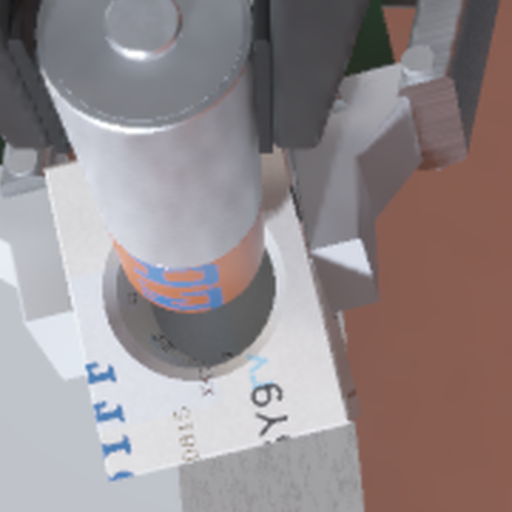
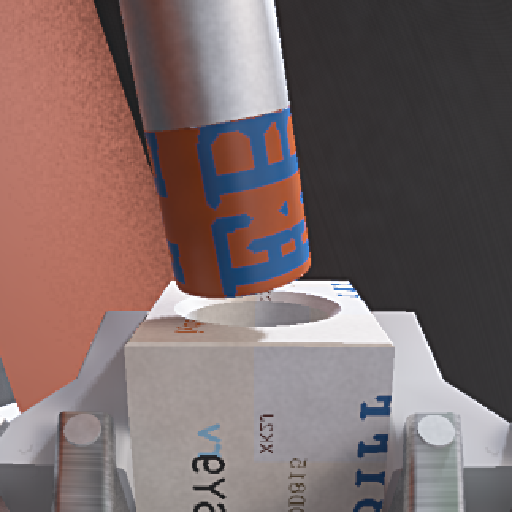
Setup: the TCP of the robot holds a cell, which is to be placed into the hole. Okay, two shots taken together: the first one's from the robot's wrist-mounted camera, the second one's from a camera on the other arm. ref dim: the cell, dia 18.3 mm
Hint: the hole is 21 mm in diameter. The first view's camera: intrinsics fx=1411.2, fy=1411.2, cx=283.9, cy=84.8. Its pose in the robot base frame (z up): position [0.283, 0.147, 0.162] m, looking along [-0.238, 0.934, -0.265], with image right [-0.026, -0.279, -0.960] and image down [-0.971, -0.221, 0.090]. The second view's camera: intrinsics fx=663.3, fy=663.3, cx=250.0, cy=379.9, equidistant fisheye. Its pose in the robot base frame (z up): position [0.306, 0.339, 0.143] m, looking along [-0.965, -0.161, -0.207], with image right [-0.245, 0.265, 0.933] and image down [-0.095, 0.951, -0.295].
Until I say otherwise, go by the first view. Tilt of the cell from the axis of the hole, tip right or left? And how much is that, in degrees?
left, 6 deg

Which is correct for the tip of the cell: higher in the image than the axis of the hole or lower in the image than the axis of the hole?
higher

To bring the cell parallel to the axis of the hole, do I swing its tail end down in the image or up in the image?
down

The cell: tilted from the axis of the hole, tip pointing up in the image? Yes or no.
no
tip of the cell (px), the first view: (191, 241)
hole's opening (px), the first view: (193, 285)
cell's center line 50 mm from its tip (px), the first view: (159, 93)
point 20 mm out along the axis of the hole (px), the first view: (164, 280)
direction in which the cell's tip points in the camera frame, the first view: [0.00, 0.37, 0.93]
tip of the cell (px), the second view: (243, 273)
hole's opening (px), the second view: (257, 306)
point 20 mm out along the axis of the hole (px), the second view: (257, 165)
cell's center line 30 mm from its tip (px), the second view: (204, 49)
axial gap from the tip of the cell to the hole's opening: 5.6 mm
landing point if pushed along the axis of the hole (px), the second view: (243, 314)
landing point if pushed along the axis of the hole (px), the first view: (199, 243)

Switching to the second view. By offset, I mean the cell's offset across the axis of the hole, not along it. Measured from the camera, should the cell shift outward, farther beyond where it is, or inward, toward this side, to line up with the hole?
Outward

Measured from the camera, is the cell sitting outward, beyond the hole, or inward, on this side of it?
Inward
